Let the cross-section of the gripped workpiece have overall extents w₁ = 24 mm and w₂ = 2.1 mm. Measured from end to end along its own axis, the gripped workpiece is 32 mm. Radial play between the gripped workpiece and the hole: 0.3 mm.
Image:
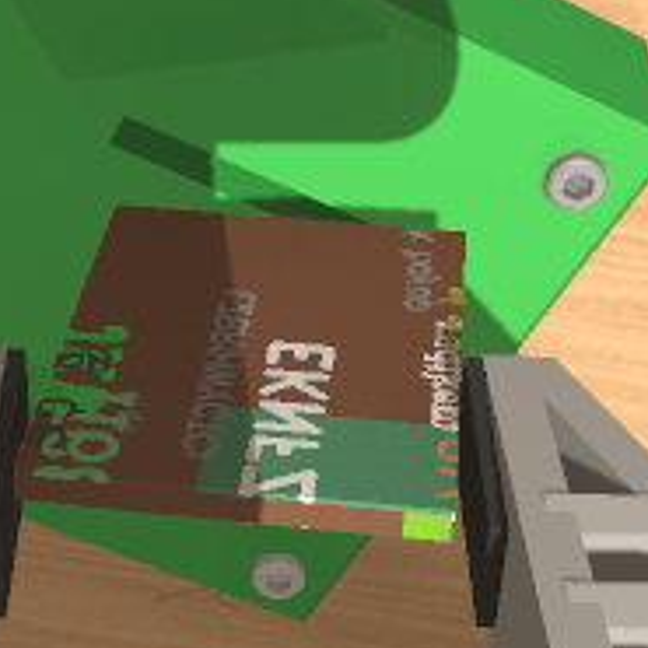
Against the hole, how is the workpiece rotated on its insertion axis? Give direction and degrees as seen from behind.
Anticlockwise 26°
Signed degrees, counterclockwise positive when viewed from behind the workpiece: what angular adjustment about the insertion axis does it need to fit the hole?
-26
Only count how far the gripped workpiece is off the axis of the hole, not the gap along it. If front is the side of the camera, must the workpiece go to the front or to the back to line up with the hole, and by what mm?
To the back, 2 mm.
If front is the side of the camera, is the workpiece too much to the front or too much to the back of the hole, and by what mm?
Too much to the front, 2 mm.
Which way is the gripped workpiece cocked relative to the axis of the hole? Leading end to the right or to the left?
right
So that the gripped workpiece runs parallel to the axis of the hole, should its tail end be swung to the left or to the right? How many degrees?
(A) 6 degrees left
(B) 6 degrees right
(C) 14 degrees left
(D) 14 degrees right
B
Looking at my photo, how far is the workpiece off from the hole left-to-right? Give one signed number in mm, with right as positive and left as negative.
+1 mm
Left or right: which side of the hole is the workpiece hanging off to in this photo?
right
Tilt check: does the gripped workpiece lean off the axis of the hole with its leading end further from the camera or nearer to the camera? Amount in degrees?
further, 7 degrees
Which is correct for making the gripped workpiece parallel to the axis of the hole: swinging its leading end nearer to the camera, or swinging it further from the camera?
nearer
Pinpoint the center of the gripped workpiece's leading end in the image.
(288, 230)
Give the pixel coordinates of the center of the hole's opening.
(268, 196)
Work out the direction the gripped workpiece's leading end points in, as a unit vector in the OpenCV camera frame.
[0.14, -0.49, 0.86]
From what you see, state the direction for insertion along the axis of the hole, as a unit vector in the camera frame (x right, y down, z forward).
[0.02, -0.59, 0.80]
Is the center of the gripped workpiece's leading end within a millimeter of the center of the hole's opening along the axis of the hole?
no
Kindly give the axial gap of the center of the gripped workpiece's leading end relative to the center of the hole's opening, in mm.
8 mm
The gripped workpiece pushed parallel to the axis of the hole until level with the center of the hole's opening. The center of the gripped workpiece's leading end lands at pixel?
(287, 168)
